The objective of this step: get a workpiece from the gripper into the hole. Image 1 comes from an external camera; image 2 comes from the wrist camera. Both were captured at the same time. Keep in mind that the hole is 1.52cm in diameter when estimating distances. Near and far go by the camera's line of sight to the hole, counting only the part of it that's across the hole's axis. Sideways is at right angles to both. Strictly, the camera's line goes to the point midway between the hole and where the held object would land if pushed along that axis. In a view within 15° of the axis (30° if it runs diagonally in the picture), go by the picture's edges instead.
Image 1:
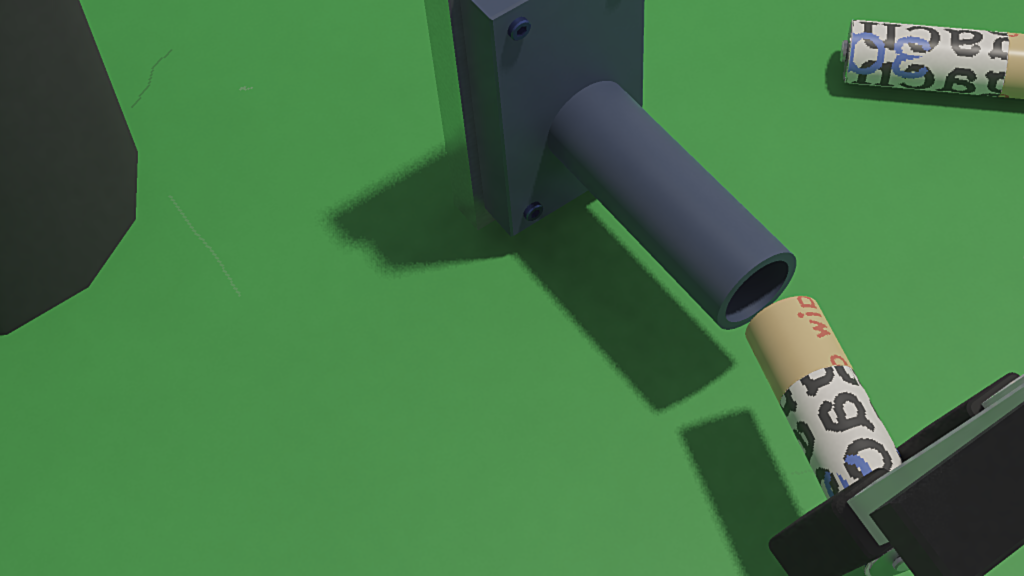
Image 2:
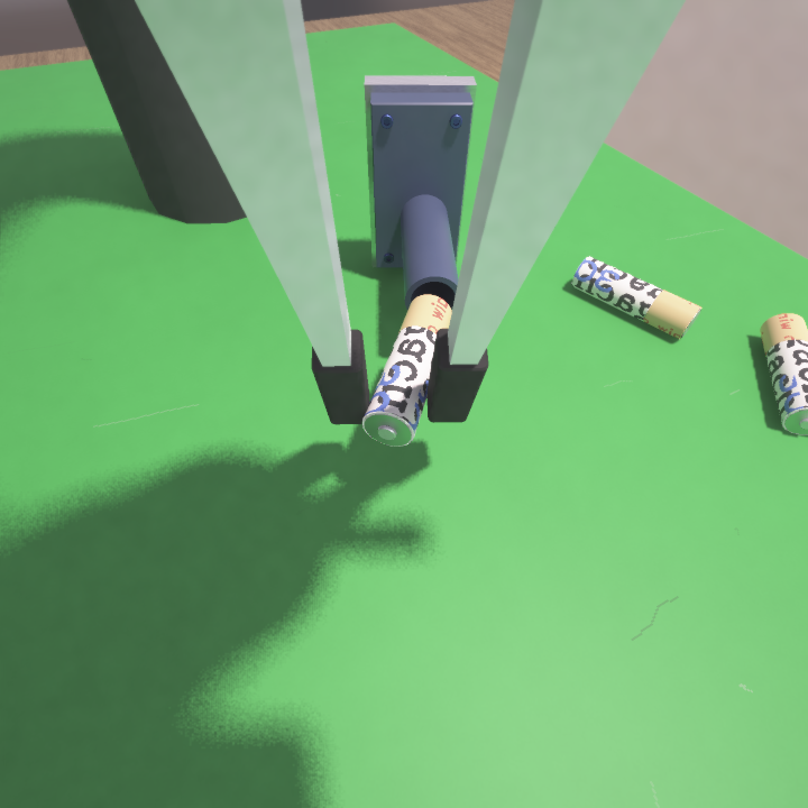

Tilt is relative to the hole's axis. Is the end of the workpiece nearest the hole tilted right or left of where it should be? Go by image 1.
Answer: right
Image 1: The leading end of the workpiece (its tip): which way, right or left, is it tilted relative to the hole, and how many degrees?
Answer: Right, 15.0°
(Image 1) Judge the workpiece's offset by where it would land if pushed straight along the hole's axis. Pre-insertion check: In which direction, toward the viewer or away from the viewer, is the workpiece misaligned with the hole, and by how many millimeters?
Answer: Toward the viewer, 1.9 mm
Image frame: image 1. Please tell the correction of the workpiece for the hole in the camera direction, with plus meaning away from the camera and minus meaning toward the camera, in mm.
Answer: +1.9 mm
